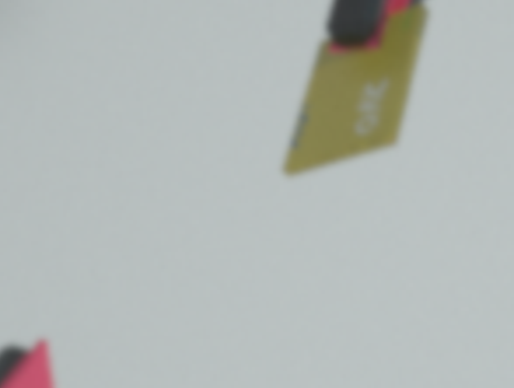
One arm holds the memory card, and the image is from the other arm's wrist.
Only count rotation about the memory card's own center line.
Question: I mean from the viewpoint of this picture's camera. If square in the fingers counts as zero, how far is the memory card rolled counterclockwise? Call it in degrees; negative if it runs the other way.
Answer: 17
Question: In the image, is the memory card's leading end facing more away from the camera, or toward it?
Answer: toward
